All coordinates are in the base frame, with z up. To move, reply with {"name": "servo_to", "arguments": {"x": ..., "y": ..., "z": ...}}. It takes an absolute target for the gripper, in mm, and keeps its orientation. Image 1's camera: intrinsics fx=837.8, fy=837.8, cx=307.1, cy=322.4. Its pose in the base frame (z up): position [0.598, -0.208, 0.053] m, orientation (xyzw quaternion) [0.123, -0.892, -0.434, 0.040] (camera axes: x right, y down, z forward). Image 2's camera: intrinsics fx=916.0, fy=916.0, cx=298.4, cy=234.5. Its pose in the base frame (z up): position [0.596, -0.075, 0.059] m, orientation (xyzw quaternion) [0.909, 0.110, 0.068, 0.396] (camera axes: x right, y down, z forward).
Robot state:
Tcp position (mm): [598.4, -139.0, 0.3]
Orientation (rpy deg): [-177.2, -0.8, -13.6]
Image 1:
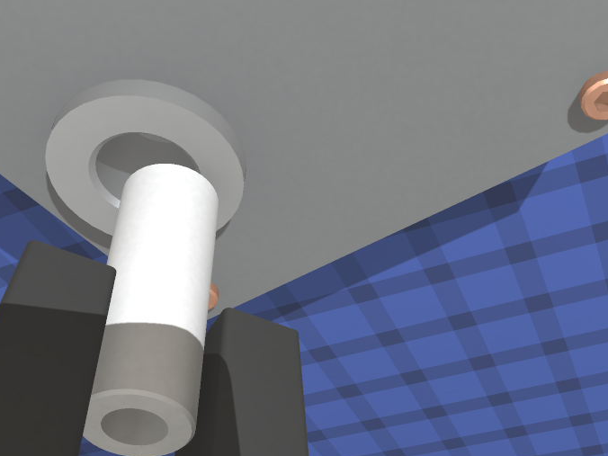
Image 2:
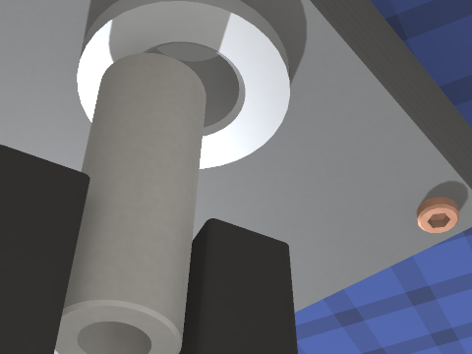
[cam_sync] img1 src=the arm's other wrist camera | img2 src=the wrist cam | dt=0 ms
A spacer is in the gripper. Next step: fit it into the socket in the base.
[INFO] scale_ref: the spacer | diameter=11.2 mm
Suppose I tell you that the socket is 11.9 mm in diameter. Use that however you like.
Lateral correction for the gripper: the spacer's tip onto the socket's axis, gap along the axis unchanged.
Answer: {"name": "servo_to", "arguments": {"x": 601.8, "y": -139.7, "z": 0.3}}
